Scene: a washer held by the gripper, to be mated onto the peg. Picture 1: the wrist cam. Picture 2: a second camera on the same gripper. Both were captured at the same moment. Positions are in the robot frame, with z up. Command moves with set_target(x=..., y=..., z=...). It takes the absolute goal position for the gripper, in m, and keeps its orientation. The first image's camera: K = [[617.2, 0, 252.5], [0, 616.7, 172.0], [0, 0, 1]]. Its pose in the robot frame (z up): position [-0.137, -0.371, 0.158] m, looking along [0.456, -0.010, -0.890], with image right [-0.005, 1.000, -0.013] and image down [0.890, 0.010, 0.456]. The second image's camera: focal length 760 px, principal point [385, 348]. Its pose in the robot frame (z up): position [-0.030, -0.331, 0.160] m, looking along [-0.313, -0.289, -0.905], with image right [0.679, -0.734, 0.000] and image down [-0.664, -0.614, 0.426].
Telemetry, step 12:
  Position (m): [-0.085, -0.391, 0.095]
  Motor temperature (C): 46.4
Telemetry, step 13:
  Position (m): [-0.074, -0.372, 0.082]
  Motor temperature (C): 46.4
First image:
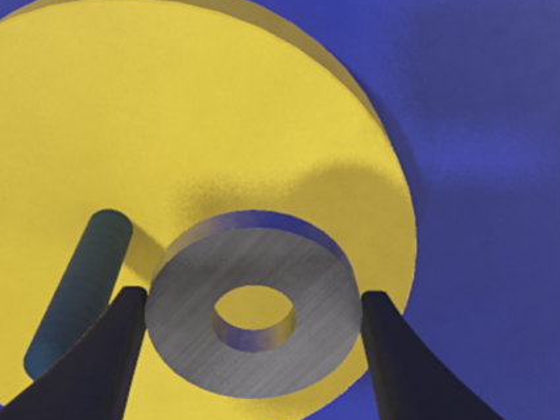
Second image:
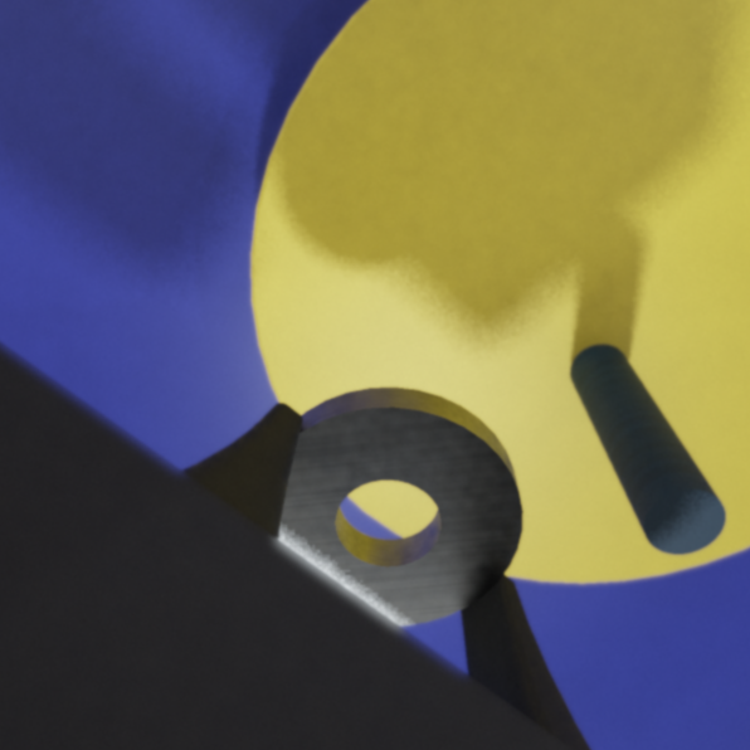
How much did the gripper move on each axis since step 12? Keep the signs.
[0.011, 0.019, -0.013]
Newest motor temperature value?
46.4 C
